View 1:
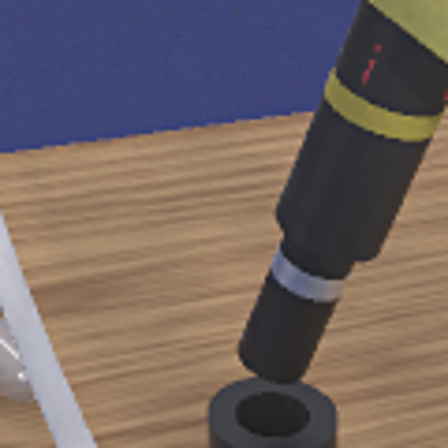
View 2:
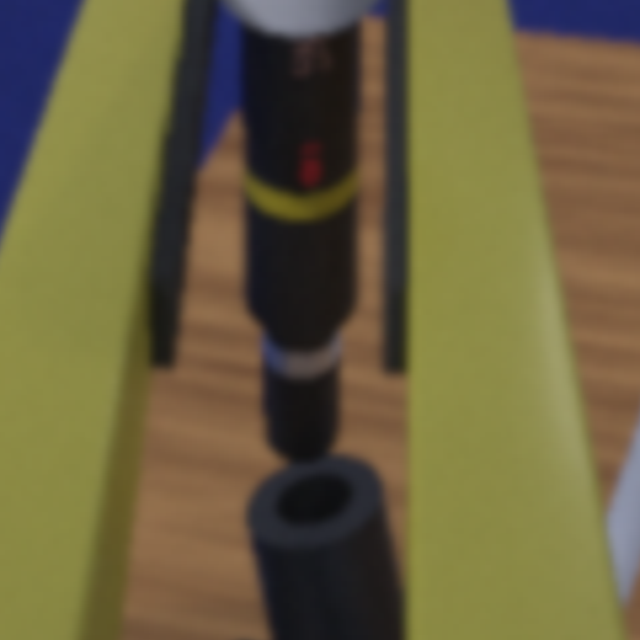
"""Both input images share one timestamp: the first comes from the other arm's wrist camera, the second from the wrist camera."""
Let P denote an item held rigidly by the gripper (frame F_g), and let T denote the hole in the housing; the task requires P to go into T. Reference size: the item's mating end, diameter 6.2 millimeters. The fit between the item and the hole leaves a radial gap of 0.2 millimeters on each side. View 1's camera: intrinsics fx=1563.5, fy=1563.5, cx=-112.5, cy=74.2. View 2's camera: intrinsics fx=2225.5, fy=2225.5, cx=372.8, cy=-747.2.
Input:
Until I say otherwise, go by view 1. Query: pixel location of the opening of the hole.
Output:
(271, 414)
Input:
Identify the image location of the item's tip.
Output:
(270, 361)
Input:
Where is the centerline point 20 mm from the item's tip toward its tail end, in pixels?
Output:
(351, 175)
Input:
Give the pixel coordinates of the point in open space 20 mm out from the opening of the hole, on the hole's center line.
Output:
(270, 219)
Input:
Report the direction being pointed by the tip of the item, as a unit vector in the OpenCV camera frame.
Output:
[-0.21, 0.85, 0.48]
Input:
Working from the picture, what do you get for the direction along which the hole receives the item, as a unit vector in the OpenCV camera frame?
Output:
[0.11, 0.91, 0.41]
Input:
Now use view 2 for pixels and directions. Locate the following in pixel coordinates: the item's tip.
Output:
(301, 433)
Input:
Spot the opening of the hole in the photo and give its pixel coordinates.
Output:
(314, 499)
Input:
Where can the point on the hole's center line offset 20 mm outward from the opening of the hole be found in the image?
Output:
(267, 266)
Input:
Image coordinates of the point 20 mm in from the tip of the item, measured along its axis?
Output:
(301, 240)
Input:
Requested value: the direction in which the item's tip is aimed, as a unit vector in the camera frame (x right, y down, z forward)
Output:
[-0.01, 0.94, 0.35]
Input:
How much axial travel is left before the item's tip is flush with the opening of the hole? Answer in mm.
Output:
5.6 mm
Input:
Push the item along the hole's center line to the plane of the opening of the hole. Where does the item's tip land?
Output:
(314, 498)
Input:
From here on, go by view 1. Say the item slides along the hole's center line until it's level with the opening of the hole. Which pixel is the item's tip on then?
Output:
(270, 413)
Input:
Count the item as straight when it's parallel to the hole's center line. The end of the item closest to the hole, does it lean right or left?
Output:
It leans left.
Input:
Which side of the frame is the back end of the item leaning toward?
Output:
Right
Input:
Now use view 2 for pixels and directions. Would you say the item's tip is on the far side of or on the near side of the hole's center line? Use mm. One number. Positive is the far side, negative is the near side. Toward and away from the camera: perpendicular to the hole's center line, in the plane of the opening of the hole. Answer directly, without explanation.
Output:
0.1
